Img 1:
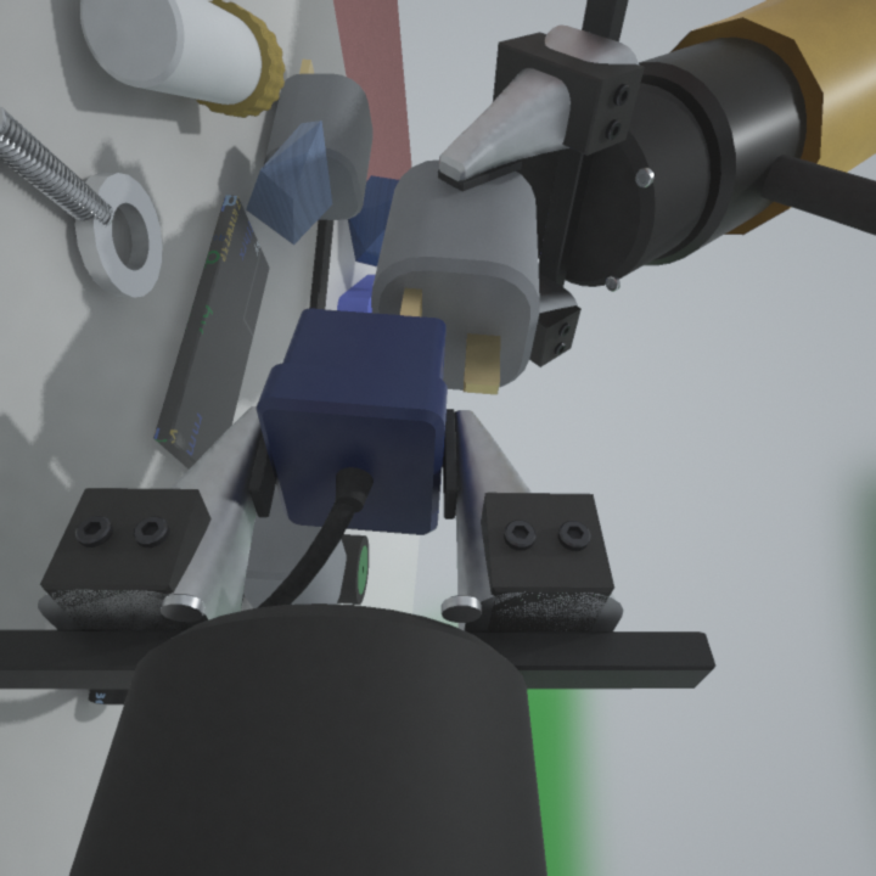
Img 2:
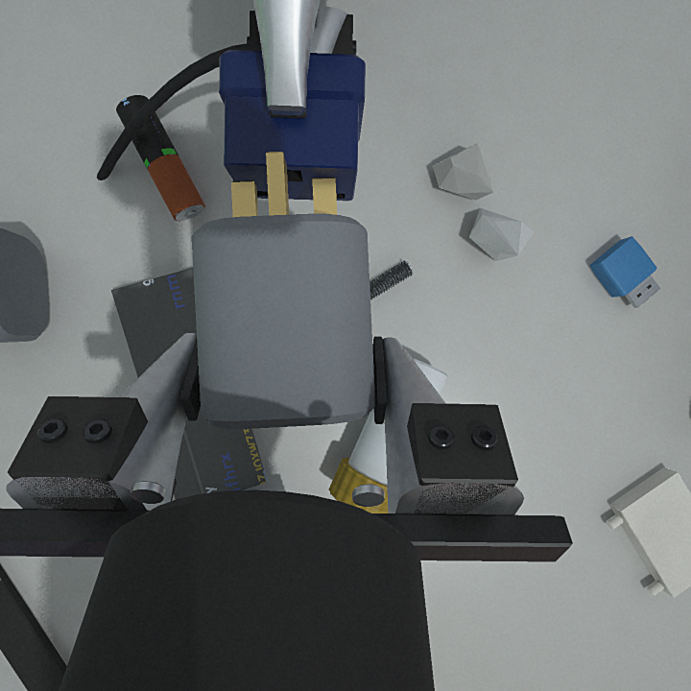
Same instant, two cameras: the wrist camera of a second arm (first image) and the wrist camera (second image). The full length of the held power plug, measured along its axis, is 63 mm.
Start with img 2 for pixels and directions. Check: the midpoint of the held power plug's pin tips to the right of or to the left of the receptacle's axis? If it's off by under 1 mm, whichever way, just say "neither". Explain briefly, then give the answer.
Tip at [280, 168], receptacle at [294, 184]
Gap along the axis ≈ 1.1 mm
Pushed straight in, it lands at [280, 164]
Its miss has a component of 15.0 px to the left
Scale that way ≈ 3.7 px/mm
Offset = 15.0 / 3.7 = 4.1 mm
So: left
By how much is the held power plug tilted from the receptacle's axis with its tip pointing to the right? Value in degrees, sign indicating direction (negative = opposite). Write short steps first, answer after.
Tip at [280, 168]
50 mm back along its center line: [290, 363]
If it were straight, that would be at [276, 363]
The difference has a component of 13.7 px to the right
At about 3.92 px/mm, that's 13.7 / 3.92 = 3.5 mm
Its back end leans asin(3.5 / 50) = 4° that way, so its tip points to the left
So: -4
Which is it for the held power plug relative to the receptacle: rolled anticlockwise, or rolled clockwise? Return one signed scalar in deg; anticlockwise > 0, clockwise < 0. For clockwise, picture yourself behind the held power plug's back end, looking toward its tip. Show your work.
Across its tip, its midline runs from [224, 170] to [335, 166]
Matched to the receptacle, that would run from [224, 170] to [335, 166]
So it's rolled about 0°
So: 0
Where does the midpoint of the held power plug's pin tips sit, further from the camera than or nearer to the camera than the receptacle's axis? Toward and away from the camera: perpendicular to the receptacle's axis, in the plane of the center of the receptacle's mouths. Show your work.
Img 2: tip at [280, 168], receptacle at [294, 184]
Img 1: tip at [448, 386], receptacle at [376, 376]
Let g be the gap along the axis, d the offset away from img 2's camera, and s the offset to the right in img 2
s ≈ -4.1 mm
In img 2 it looks -3.7 mm out along the axis: 0.95 g + 0.3 d = -3.7
In img 1 it looks 16.3 mm across the axis (right is positive): -0.96 d - 0.29 s = 16.3
Solving: g = 1.1 mm, d = -15.7 mm
So: nearer
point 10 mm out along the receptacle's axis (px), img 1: [382, 347]
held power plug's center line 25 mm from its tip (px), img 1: [454, 314]
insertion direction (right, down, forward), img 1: [-0.07, 0.74, -0.67]
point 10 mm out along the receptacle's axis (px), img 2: [294, 219]
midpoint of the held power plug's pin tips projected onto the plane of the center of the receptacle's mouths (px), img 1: [447, 390]
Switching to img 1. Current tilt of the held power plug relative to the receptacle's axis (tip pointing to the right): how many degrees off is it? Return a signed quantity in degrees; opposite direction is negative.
0
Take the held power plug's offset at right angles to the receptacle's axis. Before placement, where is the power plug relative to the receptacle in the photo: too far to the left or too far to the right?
It's too far to the right.
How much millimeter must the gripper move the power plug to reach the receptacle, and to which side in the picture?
16.3 mm to the left
